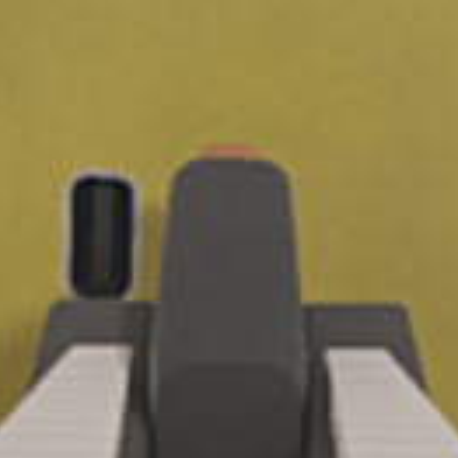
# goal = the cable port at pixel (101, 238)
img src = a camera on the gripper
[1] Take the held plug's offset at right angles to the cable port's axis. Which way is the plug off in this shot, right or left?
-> It's off to the right.
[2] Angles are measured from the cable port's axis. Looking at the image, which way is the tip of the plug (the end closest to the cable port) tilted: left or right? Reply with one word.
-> left
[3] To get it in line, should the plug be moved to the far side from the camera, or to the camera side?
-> To the far side from the camera, 10 mm.
